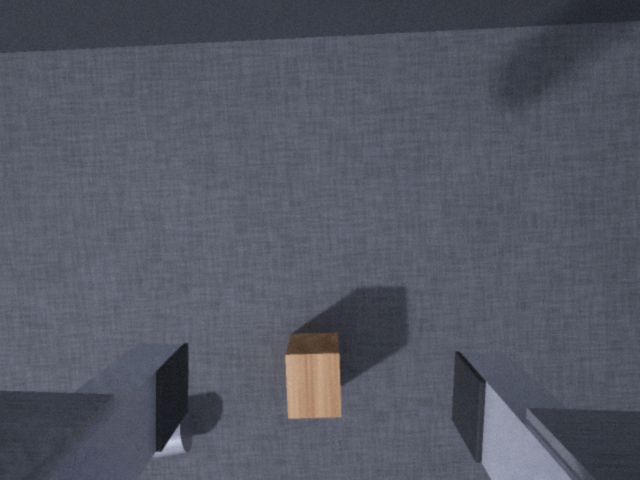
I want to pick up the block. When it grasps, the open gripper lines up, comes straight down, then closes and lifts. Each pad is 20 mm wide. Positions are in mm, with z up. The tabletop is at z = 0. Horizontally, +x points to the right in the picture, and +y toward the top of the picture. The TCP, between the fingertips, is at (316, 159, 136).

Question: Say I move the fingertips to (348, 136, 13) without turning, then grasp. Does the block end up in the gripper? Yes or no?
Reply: No

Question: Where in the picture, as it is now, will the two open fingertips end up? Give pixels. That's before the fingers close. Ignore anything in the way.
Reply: (313, 339) and (458, 344)

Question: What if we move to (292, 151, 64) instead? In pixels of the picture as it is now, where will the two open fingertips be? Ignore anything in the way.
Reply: (177, 338) and (355, 343)

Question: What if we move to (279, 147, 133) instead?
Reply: (65, 412) and (321, 420)

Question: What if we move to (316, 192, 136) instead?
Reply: (186, 257) and (455, 265)

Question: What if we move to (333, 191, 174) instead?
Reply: (222, 283) and (587, 295)

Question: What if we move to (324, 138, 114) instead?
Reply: (233, 417) and (462, 425)

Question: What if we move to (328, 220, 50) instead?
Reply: (264, 172) and (436, 177)
